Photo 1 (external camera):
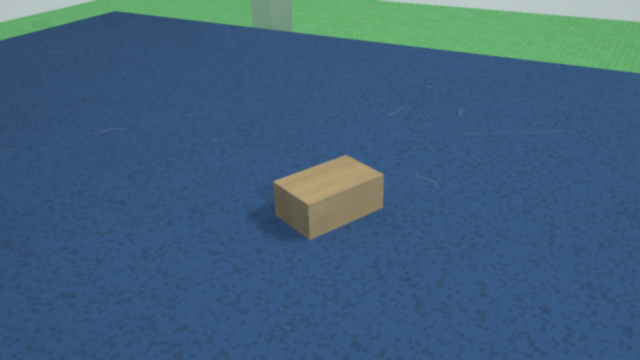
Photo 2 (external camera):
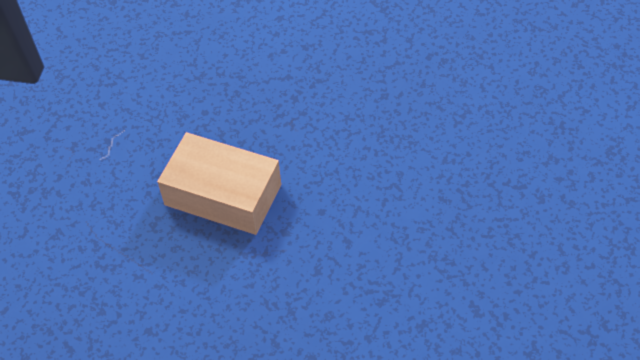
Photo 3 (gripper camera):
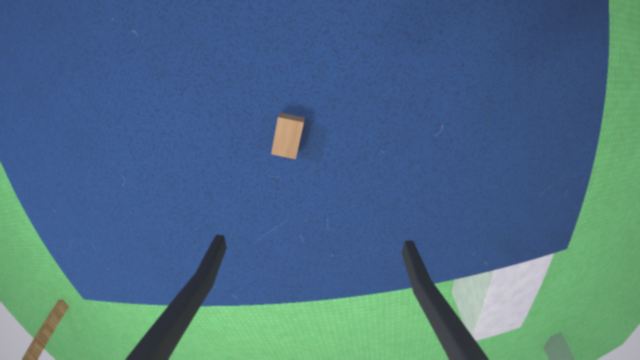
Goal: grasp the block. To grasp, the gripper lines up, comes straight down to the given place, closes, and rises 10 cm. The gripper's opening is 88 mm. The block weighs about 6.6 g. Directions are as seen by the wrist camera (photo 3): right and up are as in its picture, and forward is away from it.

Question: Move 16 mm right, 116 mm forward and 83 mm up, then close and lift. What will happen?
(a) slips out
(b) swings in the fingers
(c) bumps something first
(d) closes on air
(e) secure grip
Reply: c
